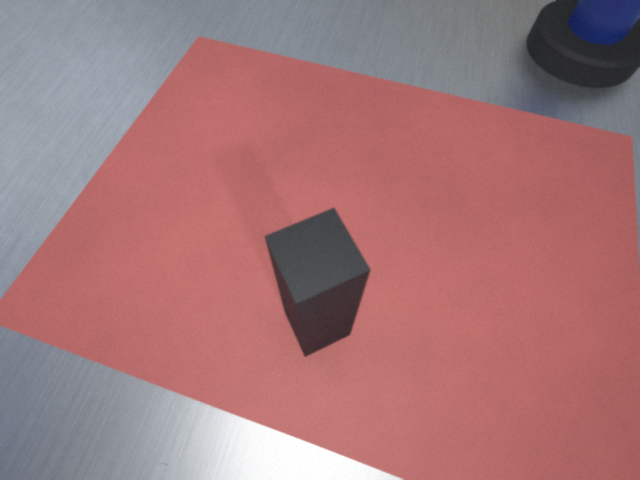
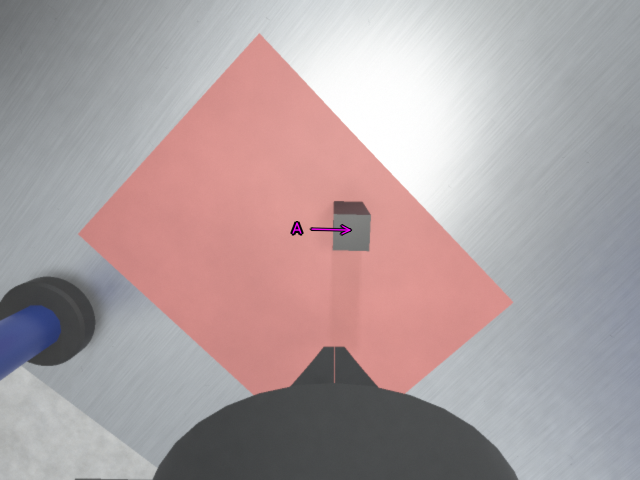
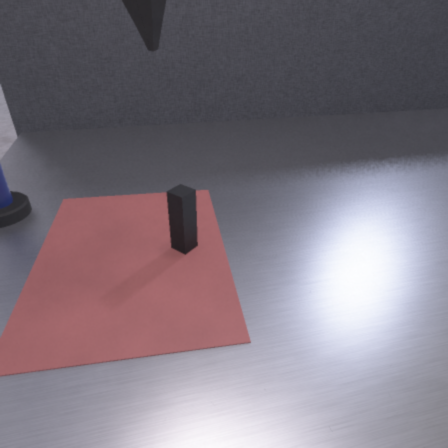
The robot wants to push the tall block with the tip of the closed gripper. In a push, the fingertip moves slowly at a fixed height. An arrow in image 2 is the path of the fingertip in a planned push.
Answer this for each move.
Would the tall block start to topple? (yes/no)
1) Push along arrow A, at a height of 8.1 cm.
yes
